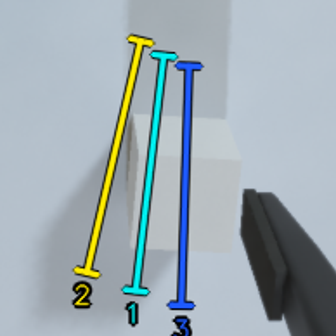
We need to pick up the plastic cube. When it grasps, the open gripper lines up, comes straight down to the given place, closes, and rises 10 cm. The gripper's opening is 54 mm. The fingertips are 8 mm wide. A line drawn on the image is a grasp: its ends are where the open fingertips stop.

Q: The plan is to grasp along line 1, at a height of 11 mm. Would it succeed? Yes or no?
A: Yes
